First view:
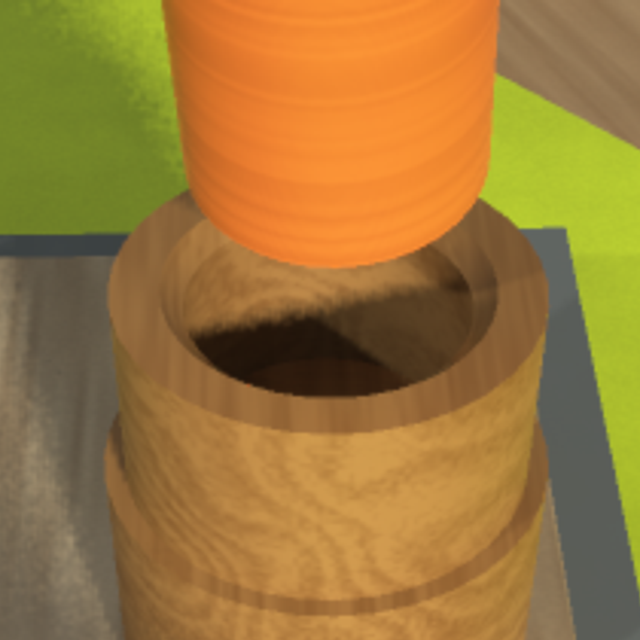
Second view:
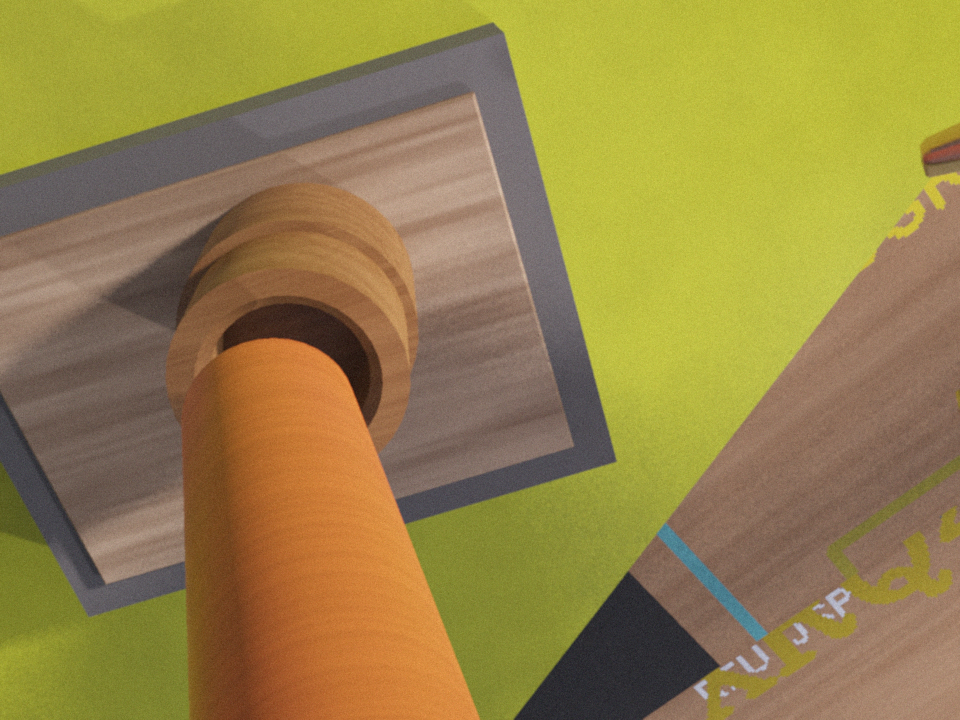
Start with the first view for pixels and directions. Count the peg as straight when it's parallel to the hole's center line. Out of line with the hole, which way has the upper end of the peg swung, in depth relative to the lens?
Toward the lens
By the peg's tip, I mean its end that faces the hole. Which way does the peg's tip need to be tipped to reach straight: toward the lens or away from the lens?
Toward the lens, by 10°.
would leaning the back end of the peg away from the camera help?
yes
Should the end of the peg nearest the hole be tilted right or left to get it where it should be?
left
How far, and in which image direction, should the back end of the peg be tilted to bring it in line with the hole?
2° to the right
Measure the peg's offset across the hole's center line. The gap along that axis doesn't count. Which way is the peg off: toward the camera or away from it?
Away from the camera, 1.8 mm.
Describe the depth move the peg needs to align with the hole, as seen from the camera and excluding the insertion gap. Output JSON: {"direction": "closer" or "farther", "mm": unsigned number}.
{"direction": "closer", "mm": 1.8}
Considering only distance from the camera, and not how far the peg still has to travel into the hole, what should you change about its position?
Move it closer to the camera
